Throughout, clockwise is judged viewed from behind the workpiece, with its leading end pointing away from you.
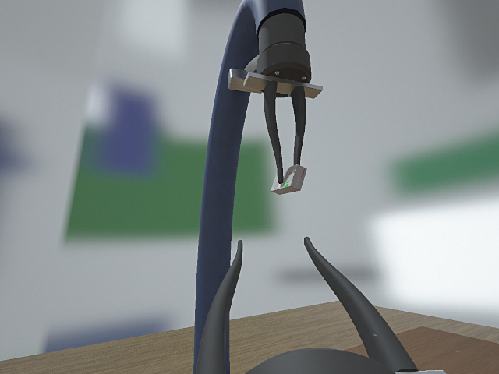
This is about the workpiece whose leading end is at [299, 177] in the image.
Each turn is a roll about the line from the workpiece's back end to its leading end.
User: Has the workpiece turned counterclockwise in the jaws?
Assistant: yes
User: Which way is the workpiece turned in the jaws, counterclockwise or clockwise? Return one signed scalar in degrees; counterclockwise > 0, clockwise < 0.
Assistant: 20
